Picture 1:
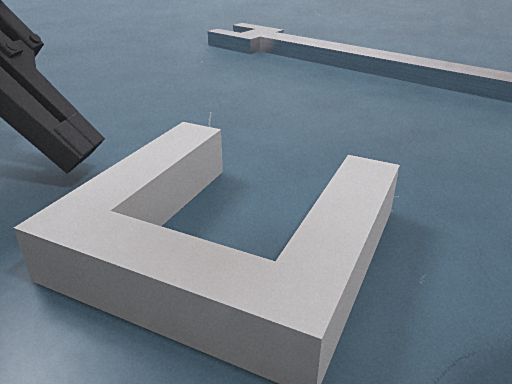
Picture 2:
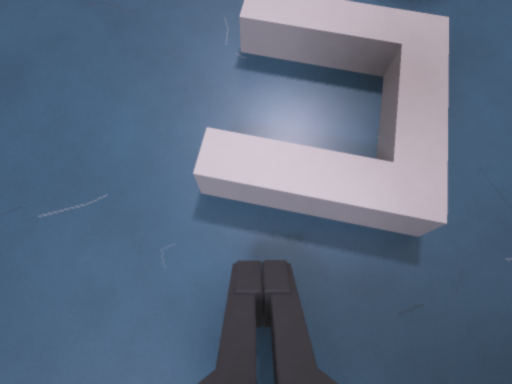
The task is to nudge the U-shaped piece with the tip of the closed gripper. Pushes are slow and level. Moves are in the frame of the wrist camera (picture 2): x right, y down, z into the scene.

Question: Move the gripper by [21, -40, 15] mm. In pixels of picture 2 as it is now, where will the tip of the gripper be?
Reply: [314, 167]

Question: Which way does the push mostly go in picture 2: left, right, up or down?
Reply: up

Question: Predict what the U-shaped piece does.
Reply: It slides along with almost no turn.
